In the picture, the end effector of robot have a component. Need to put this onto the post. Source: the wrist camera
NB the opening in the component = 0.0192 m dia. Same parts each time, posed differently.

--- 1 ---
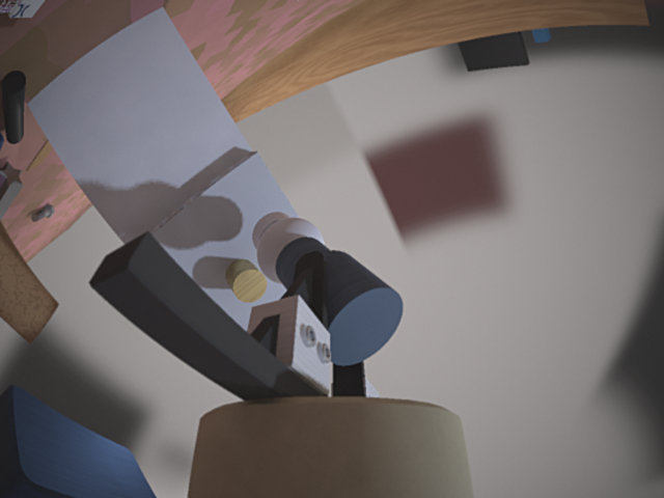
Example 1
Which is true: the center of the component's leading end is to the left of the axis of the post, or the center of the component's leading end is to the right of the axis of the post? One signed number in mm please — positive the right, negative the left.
+14.0

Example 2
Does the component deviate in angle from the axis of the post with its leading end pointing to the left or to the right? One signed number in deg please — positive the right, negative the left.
+1

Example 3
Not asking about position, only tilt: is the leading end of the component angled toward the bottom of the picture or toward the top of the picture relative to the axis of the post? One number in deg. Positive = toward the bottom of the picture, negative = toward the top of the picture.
-9
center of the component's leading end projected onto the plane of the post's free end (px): (272, 232)

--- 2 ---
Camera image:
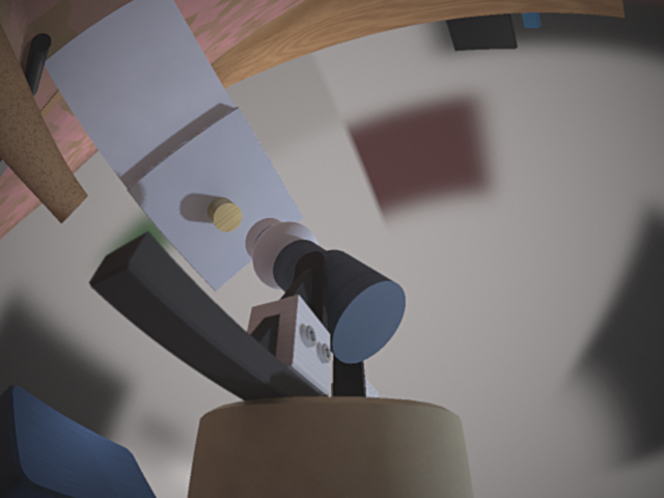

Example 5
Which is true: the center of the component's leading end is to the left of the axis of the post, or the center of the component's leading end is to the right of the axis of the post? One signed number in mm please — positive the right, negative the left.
+6.8

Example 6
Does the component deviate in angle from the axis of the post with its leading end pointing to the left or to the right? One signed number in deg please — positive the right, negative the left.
0

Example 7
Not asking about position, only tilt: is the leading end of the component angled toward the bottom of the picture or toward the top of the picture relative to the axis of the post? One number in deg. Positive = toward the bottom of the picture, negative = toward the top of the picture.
0
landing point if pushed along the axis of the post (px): (238, 215)

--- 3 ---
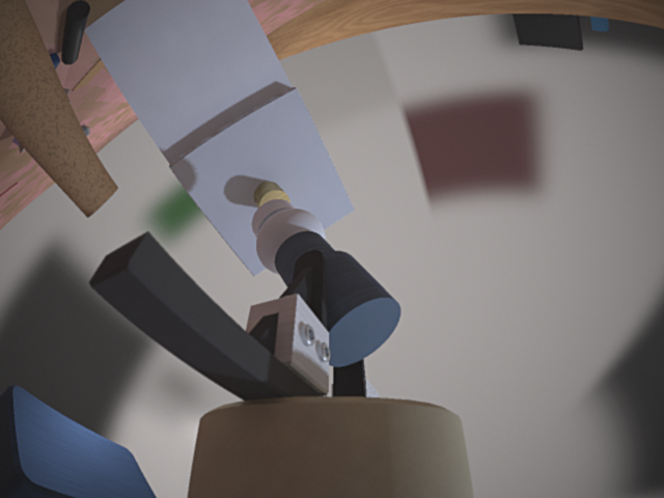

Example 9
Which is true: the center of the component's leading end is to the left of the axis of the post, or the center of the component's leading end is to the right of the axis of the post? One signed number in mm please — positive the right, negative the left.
-7.4

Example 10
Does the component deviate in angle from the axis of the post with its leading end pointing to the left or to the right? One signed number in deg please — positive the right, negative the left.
-5

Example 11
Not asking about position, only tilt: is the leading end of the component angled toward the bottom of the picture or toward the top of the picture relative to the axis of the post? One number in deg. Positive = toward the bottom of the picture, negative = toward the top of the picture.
-4
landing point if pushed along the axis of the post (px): (261, 201)

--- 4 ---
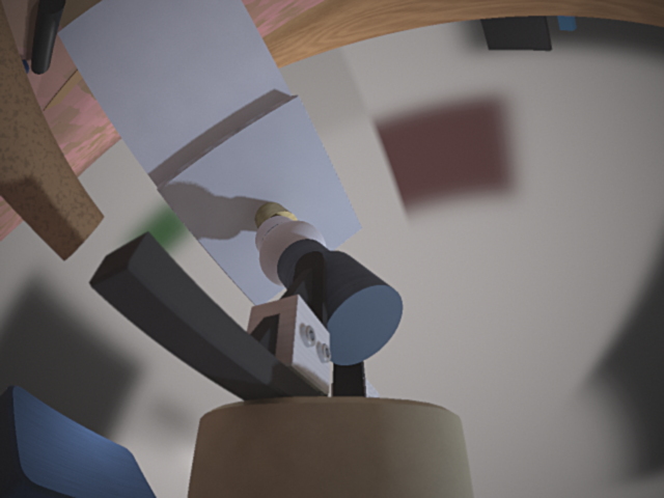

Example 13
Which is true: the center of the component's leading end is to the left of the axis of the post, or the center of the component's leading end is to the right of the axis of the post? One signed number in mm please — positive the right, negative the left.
-3.9

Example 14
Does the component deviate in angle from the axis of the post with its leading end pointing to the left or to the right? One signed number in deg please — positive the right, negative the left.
+1

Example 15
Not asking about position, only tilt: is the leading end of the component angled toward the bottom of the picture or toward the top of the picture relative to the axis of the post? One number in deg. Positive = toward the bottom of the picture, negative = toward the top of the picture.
+2
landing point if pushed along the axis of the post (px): (275, 235)

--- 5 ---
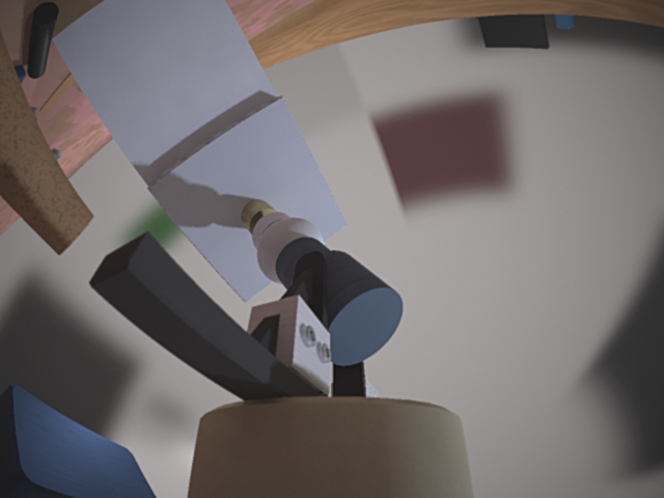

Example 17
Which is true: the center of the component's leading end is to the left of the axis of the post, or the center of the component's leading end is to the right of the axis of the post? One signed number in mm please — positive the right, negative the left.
0.0

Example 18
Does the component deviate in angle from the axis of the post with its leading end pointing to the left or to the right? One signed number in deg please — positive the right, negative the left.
0

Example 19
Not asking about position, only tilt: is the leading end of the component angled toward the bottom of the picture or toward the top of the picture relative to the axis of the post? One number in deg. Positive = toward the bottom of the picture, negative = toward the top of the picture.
0
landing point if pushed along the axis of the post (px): (266, 225)

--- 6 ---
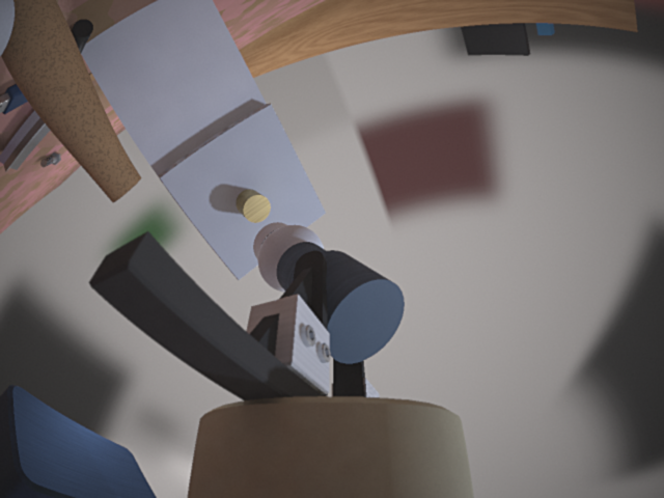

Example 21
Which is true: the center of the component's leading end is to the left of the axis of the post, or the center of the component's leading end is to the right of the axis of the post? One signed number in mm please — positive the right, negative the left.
-7.8

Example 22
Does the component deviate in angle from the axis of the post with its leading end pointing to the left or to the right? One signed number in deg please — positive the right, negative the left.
+2

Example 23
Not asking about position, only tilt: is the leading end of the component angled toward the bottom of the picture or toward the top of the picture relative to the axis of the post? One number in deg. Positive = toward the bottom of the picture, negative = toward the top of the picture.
+4
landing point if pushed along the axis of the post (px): (246, 217)

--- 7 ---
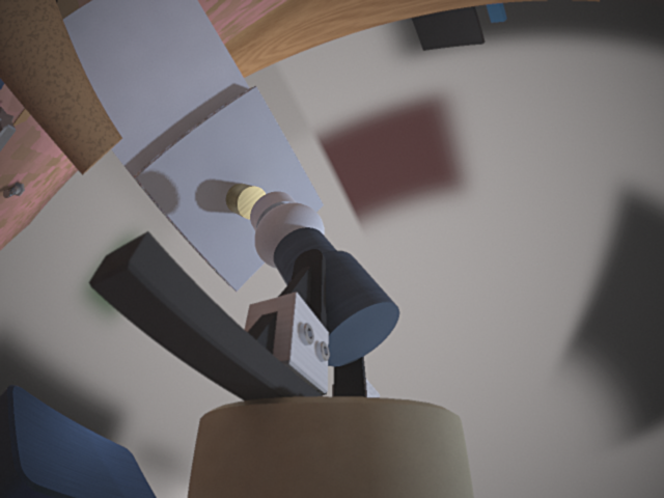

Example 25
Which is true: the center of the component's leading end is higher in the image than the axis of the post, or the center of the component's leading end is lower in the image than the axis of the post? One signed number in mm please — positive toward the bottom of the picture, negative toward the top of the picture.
+1.3

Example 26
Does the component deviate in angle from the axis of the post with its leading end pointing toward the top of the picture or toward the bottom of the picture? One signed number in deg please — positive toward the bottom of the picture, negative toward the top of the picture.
-20

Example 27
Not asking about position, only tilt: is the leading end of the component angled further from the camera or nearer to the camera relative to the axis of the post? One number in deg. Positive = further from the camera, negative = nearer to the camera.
+1
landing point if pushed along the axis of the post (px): (250, 204)

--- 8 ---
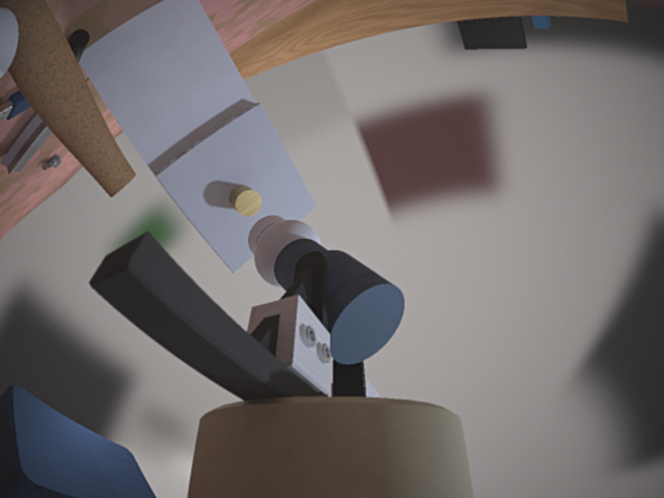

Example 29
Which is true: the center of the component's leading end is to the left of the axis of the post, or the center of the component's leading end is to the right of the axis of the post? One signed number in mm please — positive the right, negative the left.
-8.6

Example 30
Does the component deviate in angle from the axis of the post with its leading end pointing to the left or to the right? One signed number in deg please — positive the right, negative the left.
0

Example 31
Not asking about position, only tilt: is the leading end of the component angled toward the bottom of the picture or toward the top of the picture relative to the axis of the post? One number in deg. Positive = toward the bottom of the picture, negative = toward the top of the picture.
0
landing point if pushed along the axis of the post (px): (236, 206)
